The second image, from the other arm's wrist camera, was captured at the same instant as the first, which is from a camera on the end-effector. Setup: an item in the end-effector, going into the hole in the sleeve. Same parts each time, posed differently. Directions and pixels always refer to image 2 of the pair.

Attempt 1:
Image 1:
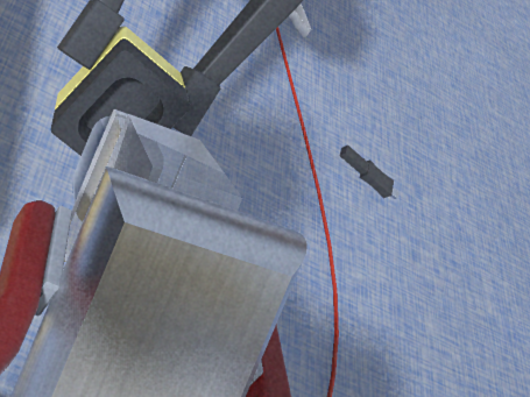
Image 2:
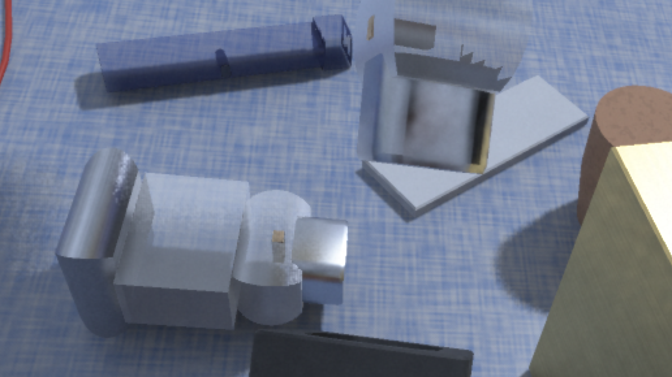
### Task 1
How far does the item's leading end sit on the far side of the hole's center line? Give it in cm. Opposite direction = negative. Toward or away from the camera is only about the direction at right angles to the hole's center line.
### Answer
0.07
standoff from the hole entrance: 2.42 cm

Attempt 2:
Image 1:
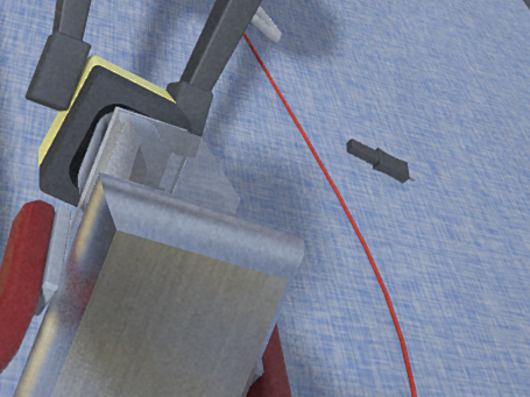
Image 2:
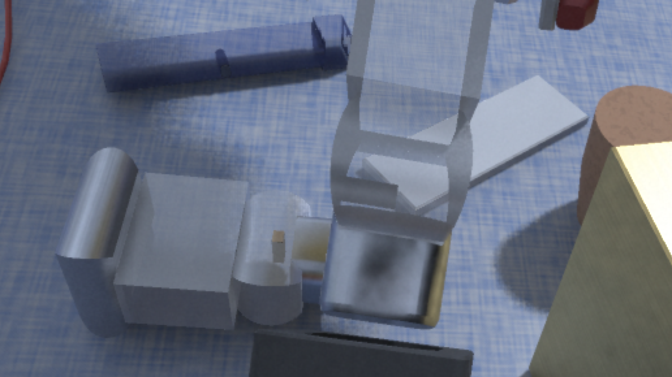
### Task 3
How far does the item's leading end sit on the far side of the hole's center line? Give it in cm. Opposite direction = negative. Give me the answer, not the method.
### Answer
-0.05
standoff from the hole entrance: 0.28 cm

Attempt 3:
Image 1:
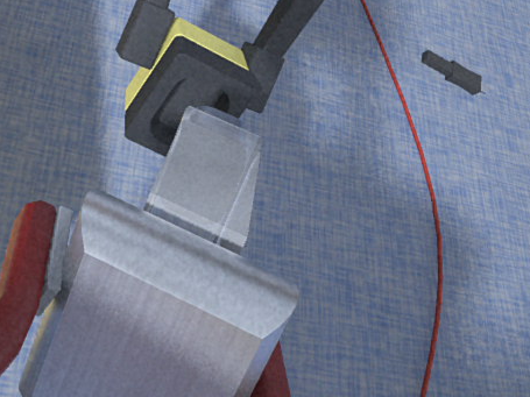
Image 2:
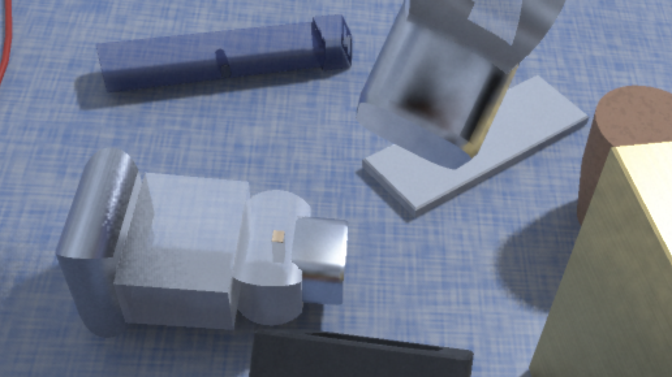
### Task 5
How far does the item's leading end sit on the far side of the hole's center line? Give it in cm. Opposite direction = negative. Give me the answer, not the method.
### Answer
-0.85
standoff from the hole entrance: 2.59 cm

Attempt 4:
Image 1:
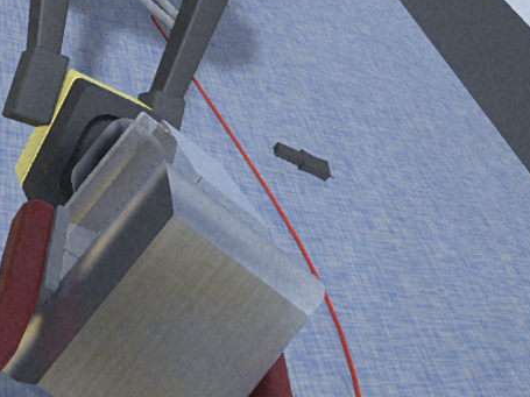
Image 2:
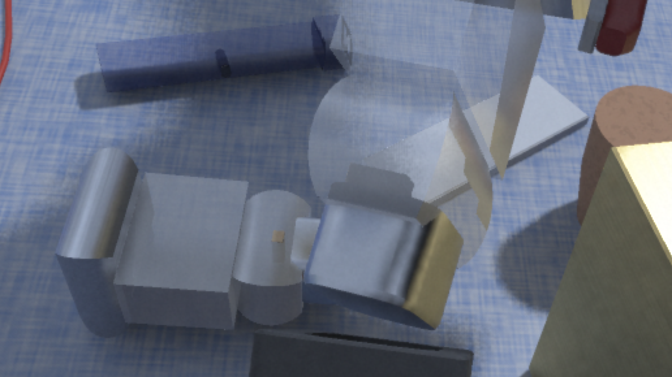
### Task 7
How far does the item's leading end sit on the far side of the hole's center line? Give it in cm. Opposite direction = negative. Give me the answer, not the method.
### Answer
-0.21
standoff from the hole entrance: 0.43 cm

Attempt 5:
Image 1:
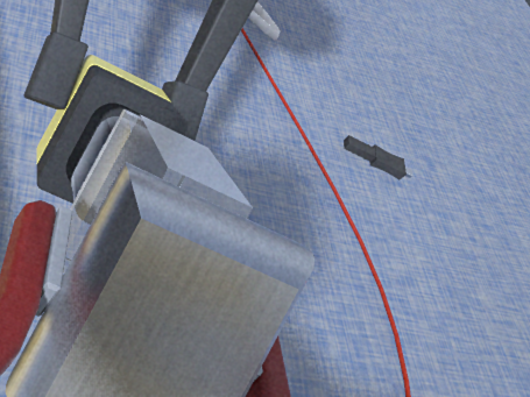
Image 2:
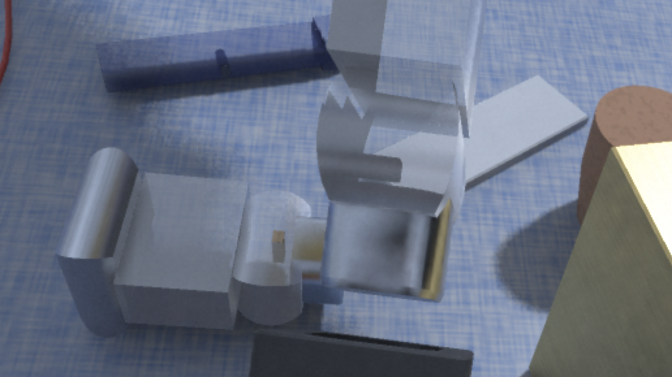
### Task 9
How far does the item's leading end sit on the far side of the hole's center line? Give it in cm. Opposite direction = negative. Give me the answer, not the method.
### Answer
0.00
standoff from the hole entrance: 0.63 cm
